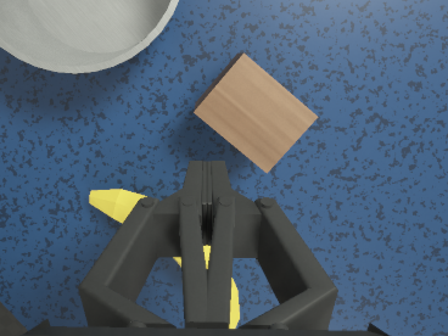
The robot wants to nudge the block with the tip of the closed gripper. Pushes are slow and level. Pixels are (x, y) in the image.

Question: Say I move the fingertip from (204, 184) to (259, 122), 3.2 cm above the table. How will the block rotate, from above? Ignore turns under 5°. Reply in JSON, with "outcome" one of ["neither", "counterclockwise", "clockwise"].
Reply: {"outcome": "counterclockwise"}
